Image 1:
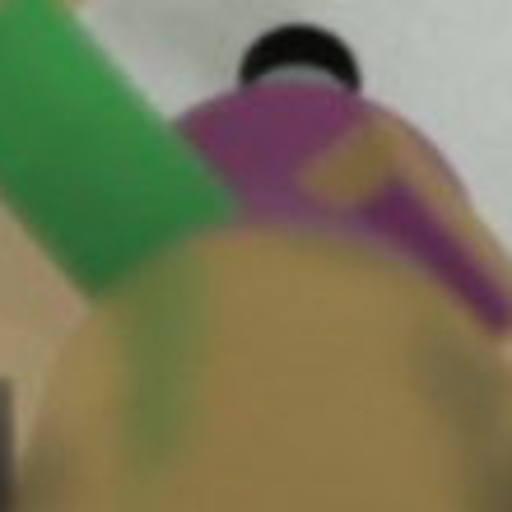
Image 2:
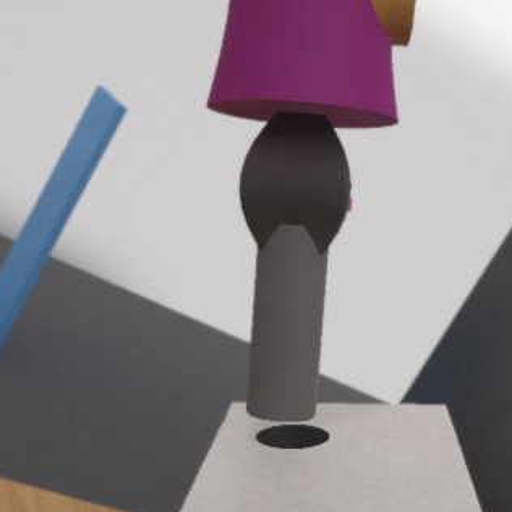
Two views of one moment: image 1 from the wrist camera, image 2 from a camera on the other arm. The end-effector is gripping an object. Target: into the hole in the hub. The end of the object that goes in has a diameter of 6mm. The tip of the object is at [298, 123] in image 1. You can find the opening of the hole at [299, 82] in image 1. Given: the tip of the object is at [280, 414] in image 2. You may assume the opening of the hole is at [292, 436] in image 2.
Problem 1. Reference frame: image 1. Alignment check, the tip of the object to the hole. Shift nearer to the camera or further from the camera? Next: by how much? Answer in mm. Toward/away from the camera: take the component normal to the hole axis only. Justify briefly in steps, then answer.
Image 1: tip at [298, 123], hole at [299, 82]
Image 2: tip at [280, 414], hole at [292, 436]
Let g be the gap along the axis, d the offset away from image 1's camera, and s the offset to the right in image 1
s ≈ 0.0 mm
In image 1 it looks 2.1 mm out along the axis: 0.34 g + 0.94 d = 2.1
In image 2 it looks 1.9 mm out along the axis: 0.94 g - 0.23 d - 0.24 s = 1.9
Solving: g = 2.4 mm, d = 1.4 mm
=> 1.4 mm nearer
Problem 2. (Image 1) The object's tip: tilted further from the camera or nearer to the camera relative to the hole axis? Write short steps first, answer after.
Tip at [298, 123]
30 mm back along its center line: [288, 309]
If it were straight, that would be at [293, 399]
The difference has a component of 86.4 px nearer to the camera
At about 23.72 px/mm, that's 86.4 / 23.72 = 3.6 mm
Its tail end leans asin(3.6 / 30) = 7° that way, so its tip points further from the camera
=> Further
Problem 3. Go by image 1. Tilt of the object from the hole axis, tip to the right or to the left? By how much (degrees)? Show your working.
Tip at [298, 123]
30 mm back along its center line: [288, 309]
If it were straight, that would be at [293, 399]
The difference has a component of 6.6 px to the left
At about 25.86 px/mm, that's 6.6 / 25.86 = 0.3 mm
Its tail end leans asin(0.3 / 30) = 1° that way, so its tip points to the right
=> 1° right
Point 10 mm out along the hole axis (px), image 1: [298, 153]
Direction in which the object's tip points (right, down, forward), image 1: [0.09, -0.11, 0.99]
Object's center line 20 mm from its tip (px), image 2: [298, 178]
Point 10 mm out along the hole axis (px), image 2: [291, 324]
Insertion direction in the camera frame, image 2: [0.00, 0.98, 0.22]
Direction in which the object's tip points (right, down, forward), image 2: [-0.08, 0.99, 0.12]
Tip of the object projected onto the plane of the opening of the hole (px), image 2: [281, 439]
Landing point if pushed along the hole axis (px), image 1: [298, 107]
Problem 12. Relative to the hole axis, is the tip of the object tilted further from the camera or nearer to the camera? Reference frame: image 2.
Nearer
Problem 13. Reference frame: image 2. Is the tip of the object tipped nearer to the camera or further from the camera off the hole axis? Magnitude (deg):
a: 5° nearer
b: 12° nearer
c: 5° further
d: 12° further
a
